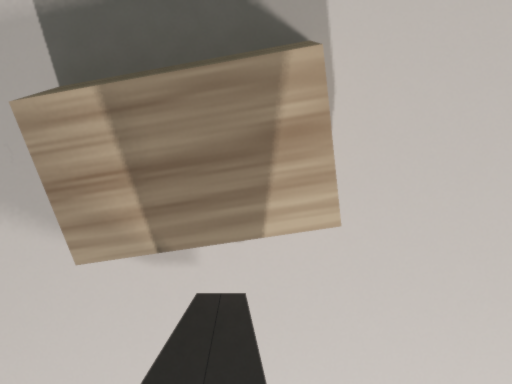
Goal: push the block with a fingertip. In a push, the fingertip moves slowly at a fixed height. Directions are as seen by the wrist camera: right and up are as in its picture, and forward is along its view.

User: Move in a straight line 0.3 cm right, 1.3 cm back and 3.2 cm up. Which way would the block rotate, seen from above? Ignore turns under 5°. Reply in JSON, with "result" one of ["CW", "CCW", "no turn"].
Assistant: {"result": "CCW"}
